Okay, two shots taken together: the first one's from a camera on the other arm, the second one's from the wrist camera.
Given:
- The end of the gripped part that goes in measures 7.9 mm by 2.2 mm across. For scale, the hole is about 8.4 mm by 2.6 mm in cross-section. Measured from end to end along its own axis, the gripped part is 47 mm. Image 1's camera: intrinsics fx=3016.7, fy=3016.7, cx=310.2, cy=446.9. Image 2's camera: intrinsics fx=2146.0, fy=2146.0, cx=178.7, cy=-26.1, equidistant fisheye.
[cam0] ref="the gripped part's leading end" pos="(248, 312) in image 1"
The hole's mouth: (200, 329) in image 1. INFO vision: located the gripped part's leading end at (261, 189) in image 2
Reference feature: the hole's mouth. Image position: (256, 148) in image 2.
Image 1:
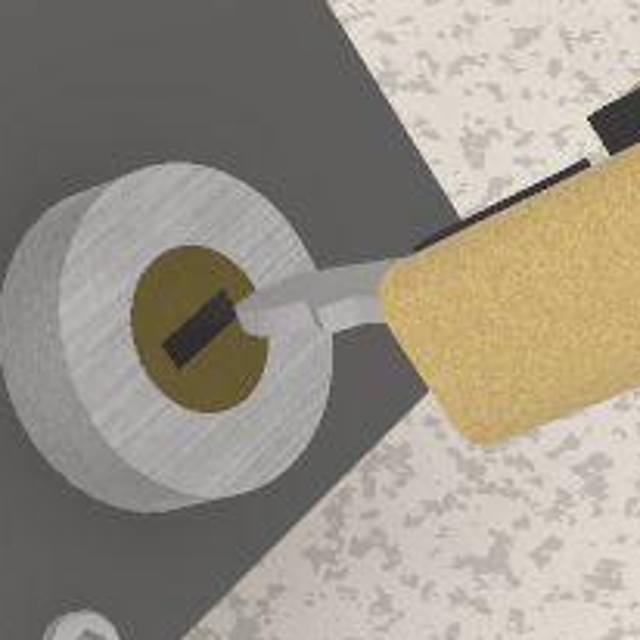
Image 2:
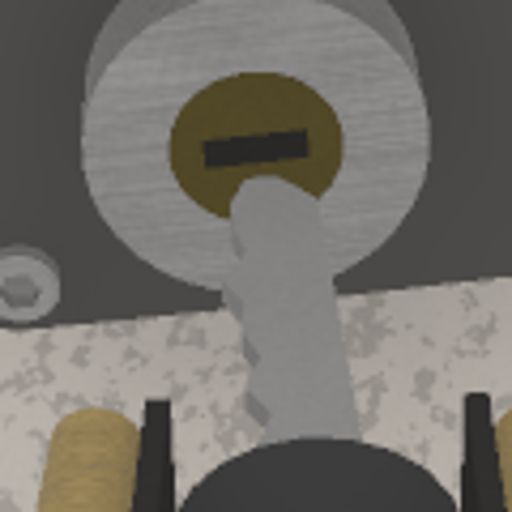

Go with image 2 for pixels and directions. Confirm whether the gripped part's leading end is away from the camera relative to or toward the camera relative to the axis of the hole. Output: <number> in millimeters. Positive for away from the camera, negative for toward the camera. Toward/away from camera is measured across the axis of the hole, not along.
-0.1

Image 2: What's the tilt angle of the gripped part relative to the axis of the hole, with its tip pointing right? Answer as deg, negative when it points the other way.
-3

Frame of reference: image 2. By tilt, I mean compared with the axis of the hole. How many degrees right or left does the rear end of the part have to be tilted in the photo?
3° left.

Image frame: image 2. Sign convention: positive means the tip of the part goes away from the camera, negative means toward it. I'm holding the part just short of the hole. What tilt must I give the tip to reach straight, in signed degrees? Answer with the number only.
7

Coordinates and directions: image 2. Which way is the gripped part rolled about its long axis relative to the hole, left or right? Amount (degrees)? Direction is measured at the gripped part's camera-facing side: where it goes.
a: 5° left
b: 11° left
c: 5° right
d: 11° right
c

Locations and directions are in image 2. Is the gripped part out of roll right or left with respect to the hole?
right
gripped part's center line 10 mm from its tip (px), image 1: (337, 299)
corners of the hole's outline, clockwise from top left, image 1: (160, 344), (222, 288), (240, 314), (178, 370)
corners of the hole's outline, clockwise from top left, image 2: (202, 140), (307, 128), (310, 157), (205, 169)
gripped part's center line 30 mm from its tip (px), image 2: (305, 470)
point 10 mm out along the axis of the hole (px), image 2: (261, 216)
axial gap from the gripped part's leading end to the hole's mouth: 6.3 mm
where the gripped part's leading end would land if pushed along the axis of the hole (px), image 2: (258, 147)
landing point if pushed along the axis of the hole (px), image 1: (201, 326)
